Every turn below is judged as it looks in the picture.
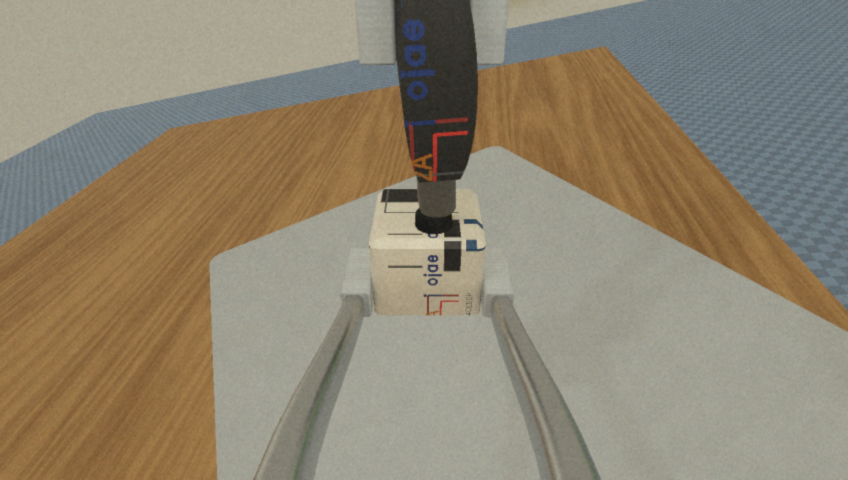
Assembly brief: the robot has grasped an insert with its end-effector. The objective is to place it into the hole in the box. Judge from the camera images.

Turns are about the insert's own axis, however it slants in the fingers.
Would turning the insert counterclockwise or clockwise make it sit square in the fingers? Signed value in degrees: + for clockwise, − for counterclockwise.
5
